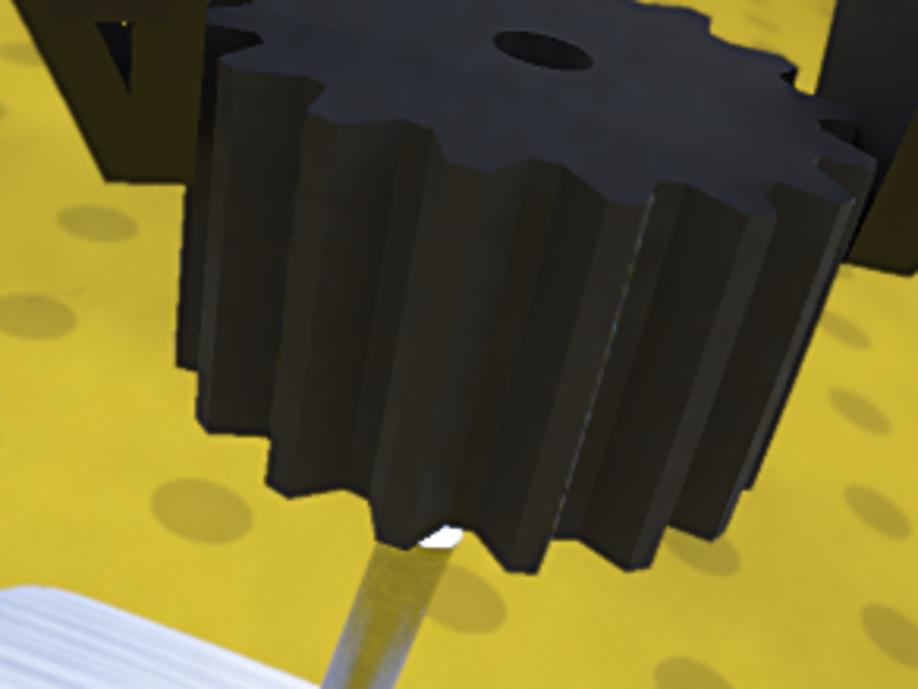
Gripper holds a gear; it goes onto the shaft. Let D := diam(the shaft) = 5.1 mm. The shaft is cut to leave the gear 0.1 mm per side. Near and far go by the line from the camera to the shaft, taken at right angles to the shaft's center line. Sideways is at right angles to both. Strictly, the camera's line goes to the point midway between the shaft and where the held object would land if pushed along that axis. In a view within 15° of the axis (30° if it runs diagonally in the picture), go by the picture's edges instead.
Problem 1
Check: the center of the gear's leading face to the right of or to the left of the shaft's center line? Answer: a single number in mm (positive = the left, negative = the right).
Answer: 0
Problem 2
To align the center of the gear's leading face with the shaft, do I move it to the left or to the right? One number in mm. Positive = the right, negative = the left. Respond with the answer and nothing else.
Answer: 0
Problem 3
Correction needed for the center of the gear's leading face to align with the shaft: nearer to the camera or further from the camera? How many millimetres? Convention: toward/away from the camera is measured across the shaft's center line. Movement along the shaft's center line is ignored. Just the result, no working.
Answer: Further, 2 mm
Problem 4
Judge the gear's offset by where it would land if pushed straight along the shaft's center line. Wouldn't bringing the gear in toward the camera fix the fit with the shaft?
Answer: No
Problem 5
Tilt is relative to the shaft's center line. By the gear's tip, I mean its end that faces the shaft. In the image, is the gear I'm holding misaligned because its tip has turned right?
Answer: Yes
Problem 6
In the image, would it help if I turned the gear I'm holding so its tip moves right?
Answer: No
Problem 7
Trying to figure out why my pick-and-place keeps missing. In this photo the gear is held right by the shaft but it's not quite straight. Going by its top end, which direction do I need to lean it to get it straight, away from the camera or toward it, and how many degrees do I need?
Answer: Away from the camera, 3.2°
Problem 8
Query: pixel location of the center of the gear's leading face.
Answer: (471, 381)
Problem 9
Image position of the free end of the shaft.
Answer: (424, 522)
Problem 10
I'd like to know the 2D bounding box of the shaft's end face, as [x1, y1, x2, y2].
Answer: [387, 498, 460, 547]
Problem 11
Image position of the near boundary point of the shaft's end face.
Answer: (416, 542)
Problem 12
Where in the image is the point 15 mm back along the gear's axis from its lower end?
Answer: (519, 164)
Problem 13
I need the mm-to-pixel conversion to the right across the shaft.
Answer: 15.2
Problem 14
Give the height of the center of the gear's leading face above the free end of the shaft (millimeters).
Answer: 13 mm
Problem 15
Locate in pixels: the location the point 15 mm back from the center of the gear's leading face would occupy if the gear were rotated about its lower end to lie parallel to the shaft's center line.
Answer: (553, 170)
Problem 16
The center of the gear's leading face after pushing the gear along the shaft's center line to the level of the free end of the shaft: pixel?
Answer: (409, 538)
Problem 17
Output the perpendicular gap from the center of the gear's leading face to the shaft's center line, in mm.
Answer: 2 mm
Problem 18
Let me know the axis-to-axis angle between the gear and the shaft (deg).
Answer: 7.6°
